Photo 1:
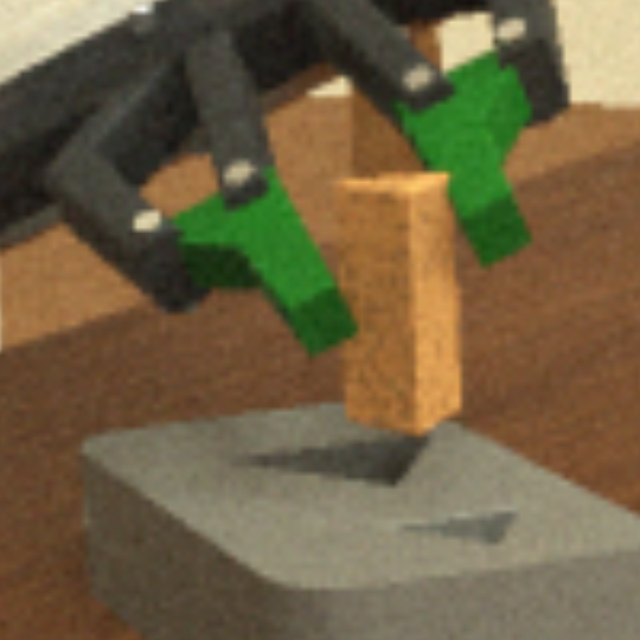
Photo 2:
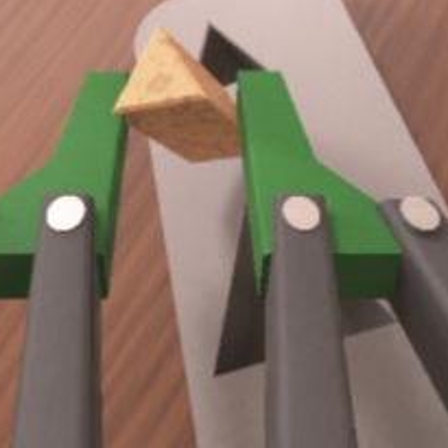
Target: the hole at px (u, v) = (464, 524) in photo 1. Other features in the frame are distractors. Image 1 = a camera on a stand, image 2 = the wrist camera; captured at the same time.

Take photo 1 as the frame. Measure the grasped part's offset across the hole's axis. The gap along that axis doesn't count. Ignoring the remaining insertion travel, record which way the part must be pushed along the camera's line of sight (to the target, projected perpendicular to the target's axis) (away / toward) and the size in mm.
Toward, 20.1 mm

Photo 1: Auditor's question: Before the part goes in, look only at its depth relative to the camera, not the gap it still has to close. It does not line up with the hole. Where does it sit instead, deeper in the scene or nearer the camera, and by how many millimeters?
Deeper in the scene, 20.1 mm

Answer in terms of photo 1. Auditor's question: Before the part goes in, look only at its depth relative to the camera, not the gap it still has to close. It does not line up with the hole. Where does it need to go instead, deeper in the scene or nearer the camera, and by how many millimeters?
Nearer the camera, 20.1 mm

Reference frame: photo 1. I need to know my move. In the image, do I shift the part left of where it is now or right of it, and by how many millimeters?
Right of it, 7.4 mm
